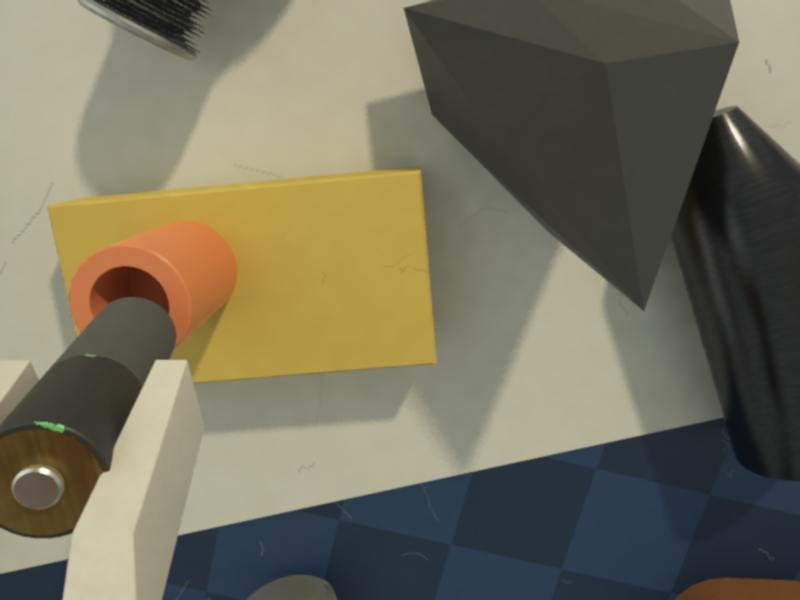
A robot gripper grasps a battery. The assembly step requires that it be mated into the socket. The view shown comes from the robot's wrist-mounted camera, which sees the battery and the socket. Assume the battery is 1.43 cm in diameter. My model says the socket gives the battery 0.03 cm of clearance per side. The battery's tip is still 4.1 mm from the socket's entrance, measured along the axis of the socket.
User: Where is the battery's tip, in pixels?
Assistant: [135, 334]
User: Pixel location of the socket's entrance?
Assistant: [129, 305]
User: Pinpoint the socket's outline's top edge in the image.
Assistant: [125, 266]
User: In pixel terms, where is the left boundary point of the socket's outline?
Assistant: [89, 305]
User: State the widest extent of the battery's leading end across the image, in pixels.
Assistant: 84
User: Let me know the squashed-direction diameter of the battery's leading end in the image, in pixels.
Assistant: 74
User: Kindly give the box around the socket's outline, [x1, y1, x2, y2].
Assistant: [89, 266, 169, 343]
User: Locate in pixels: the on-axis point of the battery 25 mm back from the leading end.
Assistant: [99, 390]
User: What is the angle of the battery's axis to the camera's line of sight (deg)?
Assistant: 22
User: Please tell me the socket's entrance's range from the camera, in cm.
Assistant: 13.1 cm
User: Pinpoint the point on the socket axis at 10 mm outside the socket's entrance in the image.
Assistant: [105, 320]
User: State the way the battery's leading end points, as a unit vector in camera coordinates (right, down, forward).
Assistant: [-0.18, -0.27, 0.95]
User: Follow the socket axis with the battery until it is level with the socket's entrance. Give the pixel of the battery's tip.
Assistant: [144, 328]
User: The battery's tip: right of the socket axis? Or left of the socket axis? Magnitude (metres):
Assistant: 0.0023 m right
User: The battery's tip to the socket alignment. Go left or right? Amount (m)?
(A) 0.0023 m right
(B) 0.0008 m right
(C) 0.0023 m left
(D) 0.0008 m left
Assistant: C
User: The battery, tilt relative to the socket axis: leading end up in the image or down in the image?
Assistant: up
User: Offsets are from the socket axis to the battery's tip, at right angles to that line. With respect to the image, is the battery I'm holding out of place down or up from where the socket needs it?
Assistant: down
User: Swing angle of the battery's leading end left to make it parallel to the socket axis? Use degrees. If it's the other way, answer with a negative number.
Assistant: -11
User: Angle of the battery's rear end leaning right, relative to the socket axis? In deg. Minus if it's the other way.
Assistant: 11
